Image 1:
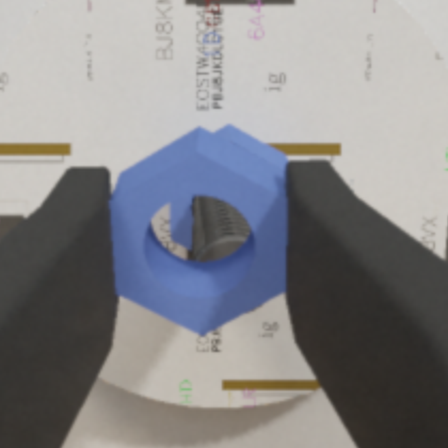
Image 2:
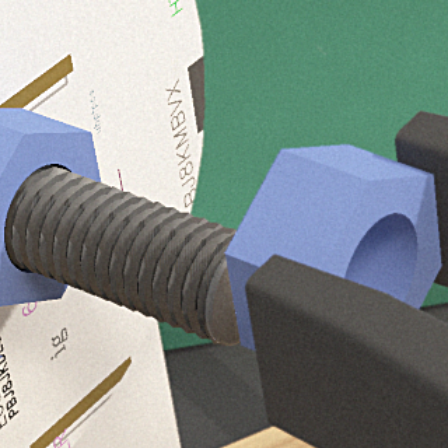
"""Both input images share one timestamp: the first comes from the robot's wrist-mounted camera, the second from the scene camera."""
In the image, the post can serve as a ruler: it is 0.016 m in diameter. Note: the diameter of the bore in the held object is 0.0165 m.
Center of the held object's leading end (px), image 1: (202, 214)
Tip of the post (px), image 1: (234, 278)
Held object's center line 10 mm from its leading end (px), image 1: (200, 238)
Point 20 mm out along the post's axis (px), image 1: (237, 328)
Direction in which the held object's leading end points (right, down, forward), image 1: [0.02, -0.39, 0.92]
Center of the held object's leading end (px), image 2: (293, 243)
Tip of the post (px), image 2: (244, 293)
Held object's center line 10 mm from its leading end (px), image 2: (356, 267)
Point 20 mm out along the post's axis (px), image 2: (364, 338)
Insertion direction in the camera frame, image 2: [-0.84, -0.32, 0.43]
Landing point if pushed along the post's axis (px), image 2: (203, 211)
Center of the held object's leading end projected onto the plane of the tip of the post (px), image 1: (202, 185)

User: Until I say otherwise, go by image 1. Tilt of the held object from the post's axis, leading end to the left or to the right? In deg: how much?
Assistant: Right, 1°

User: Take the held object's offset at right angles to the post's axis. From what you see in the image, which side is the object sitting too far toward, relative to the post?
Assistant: The left

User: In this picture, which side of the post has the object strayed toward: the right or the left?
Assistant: It has strayed toward the left.

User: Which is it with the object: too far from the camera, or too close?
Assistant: Too close to the camera, 17.8 mm.

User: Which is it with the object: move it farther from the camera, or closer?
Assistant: Move it farther from the camera, 17.8 mm.
